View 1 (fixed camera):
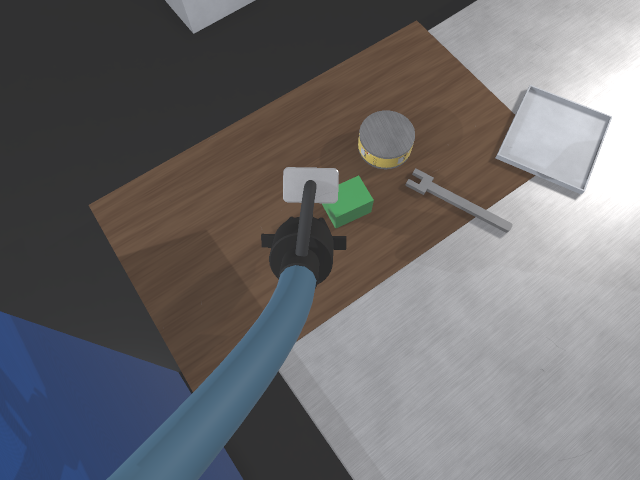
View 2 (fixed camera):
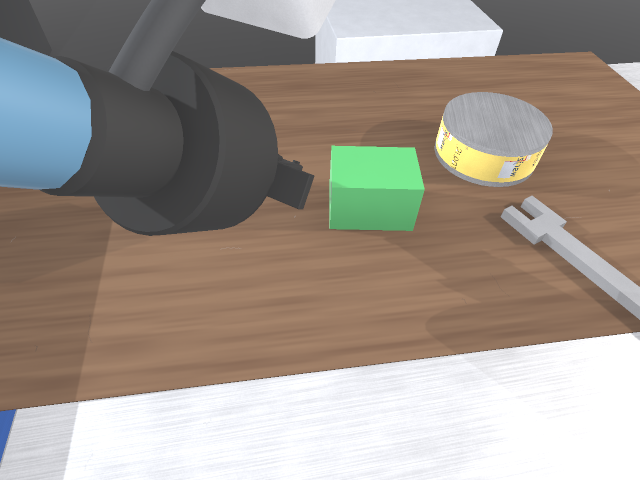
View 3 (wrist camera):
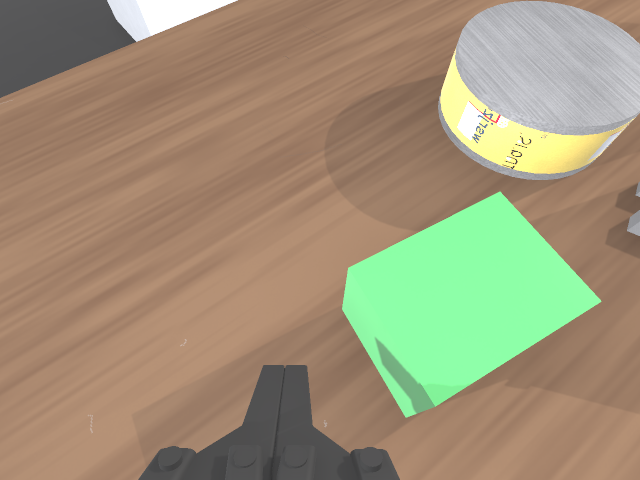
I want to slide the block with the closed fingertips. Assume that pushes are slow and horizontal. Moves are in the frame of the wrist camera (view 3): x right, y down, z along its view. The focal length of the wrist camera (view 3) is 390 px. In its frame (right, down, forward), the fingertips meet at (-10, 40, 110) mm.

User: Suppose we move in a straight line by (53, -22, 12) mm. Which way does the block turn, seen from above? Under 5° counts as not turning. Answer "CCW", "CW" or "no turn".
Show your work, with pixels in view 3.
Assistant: The push goes from (285, 382) to (457, 298).
In view 3, it goes mostly right.
The center of mass is at (452, 305). Projected to the push's height, it's at (465, 291).
The push's line passes through the center of mass.
Pushing right, through the center of mass, slides it with almost no turn.
Answer: no turn

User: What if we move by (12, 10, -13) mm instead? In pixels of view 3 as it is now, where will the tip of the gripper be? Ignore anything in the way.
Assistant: (330, 442)

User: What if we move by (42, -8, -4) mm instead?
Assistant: (436, 357)

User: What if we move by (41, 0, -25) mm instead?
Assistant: (461, 423)
